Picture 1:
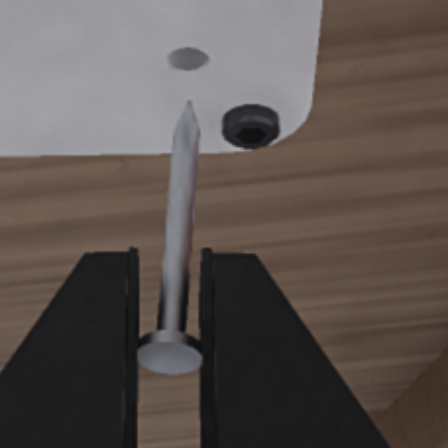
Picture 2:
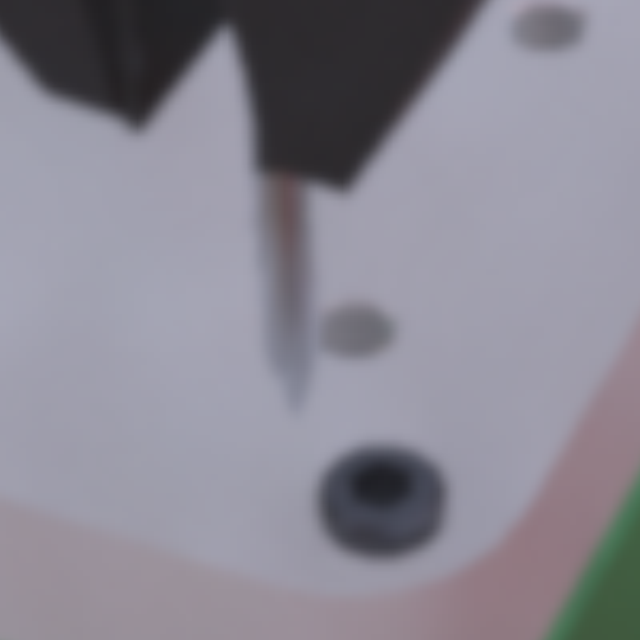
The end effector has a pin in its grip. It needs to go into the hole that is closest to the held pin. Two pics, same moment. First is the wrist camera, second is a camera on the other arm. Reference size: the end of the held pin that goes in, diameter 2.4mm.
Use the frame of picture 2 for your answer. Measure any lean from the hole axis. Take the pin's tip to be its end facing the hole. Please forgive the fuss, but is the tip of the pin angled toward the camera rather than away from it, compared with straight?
Yes

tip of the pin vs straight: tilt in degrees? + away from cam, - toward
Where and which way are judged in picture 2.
-6°

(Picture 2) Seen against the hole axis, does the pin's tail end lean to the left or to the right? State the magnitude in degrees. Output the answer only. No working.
1 degree left

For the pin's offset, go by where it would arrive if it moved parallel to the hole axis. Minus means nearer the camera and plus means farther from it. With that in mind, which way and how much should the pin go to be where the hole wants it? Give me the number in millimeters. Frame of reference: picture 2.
+5 mm

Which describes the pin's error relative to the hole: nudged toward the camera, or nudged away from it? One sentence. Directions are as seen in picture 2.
It's nudged toward the camera.
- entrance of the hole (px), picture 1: [187, 60]
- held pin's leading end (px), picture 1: [189, 101]
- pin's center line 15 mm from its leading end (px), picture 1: [178, 238]
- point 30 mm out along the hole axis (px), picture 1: [189, 386]
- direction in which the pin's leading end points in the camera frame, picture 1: [0.08, -0.80, 0.60]
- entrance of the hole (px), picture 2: [354, 327]
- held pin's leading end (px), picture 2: [297, 415]
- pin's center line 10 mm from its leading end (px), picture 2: [283, 229]
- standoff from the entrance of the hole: 0 mm
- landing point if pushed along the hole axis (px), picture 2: [297, 418]
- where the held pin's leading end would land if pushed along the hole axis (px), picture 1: [189, 99]

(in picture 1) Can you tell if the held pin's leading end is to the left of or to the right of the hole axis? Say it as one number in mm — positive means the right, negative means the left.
0
